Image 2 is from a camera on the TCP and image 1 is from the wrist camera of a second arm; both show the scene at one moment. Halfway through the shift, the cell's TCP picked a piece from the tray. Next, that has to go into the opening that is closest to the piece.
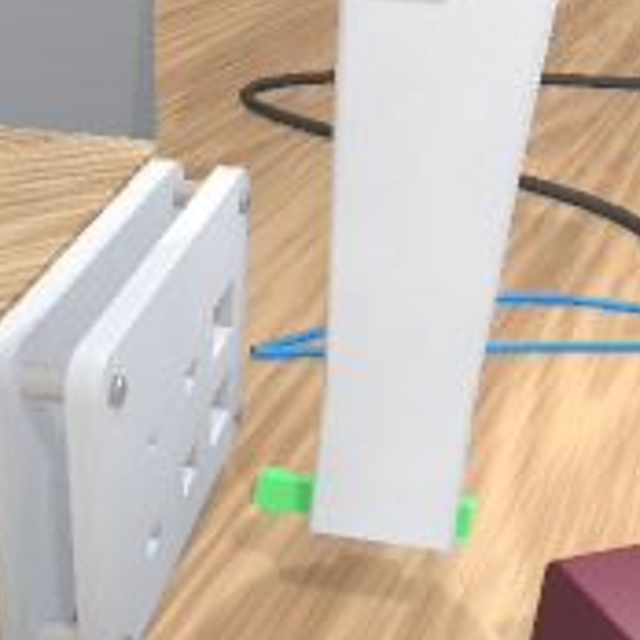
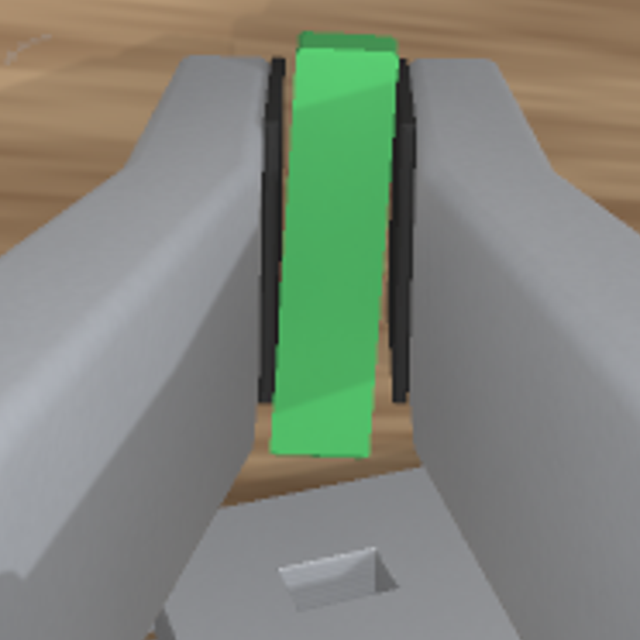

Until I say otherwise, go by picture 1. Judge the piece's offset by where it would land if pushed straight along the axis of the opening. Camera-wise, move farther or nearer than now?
Nearer

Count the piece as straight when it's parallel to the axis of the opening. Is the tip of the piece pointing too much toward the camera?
No

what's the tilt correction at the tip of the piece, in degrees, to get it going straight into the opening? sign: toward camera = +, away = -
+2°

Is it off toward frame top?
No

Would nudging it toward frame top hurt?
No

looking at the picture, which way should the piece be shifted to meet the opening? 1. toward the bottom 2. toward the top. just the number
2
